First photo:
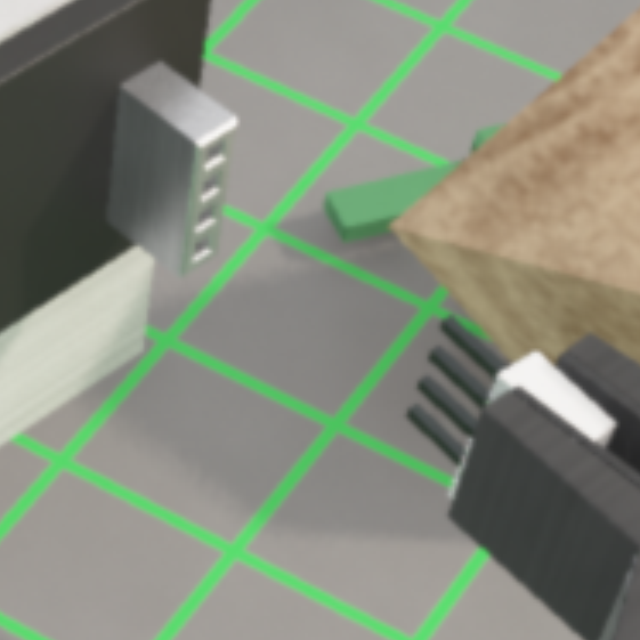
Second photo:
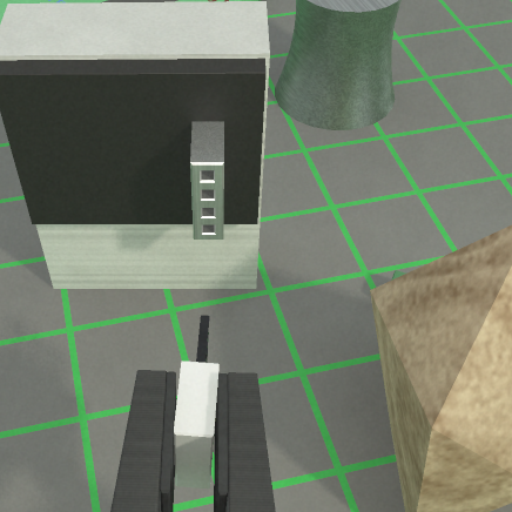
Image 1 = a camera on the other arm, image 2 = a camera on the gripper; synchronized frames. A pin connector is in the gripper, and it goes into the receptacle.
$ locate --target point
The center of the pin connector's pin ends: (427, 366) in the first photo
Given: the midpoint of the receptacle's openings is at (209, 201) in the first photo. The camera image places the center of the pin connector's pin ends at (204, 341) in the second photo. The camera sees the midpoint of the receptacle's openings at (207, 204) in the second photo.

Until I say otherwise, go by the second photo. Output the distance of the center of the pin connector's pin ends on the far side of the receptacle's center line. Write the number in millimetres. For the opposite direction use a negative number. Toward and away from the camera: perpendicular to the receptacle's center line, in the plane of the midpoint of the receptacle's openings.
0

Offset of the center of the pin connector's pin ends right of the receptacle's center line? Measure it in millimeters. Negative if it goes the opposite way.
0

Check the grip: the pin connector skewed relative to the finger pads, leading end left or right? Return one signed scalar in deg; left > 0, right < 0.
-3

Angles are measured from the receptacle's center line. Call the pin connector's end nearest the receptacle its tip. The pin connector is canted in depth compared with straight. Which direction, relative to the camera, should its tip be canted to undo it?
Away from the camera

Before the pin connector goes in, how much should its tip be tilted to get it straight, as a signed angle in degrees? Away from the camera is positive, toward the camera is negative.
+4°

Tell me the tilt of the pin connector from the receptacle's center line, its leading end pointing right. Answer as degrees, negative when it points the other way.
+3

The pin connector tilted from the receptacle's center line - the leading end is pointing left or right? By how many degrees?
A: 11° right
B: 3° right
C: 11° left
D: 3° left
B

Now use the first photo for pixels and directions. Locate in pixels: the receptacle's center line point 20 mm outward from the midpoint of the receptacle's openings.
(326, 291)

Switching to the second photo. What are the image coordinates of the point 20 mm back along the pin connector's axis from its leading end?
(194, 444)

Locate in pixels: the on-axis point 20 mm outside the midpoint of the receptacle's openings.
(206, 274)

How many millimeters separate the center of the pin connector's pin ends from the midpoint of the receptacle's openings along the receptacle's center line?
37 mm

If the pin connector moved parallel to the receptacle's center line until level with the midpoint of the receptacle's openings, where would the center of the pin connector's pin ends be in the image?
(207, 202)

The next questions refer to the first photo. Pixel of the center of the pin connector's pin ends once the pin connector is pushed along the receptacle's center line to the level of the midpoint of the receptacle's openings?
(208, 199)
